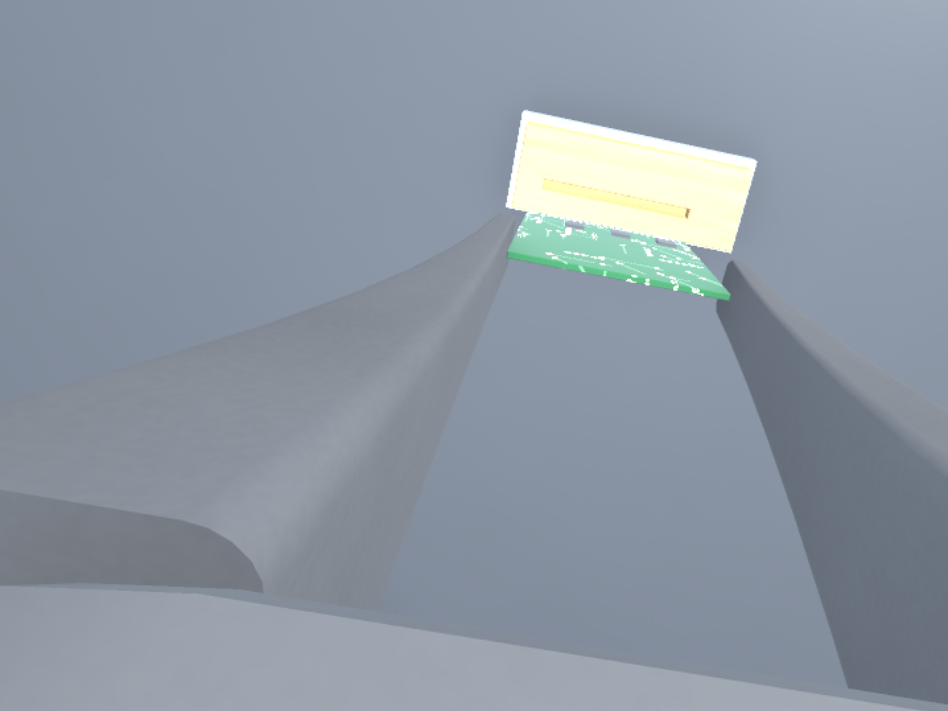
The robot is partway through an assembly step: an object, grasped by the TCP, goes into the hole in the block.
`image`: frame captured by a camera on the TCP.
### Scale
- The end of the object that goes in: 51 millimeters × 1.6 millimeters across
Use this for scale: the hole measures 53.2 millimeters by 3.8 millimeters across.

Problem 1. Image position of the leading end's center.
(605, 228)
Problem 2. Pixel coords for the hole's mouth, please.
(616, 199)
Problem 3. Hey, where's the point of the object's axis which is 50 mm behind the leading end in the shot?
(616, 265)
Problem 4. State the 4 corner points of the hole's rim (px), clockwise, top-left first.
(543, 179), (689, 209), (687, 219), (541, 189)
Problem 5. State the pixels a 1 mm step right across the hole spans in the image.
2.8
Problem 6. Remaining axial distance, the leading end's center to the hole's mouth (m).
Unclear when looking along the axis: probably 0.010 to 0.032 m. A side view would settle it.
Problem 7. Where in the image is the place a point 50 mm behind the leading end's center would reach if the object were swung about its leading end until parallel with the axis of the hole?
(609, 285)
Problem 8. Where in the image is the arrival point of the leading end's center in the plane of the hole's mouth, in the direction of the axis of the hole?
(604, 209)
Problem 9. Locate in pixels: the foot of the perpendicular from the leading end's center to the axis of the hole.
(618, 216)
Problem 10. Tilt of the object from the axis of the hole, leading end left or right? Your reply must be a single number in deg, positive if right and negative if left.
-2
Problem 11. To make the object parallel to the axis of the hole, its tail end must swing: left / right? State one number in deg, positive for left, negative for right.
2
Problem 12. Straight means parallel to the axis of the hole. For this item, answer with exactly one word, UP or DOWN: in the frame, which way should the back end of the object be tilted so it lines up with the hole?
DOWN
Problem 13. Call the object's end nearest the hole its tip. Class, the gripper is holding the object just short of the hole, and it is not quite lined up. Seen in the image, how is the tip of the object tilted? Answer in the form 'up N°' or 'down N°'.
down 6°
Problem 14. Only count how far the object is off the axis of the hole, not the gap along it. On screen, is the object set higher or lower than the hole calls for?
lower
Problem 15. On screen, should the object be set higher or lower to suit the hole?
higher
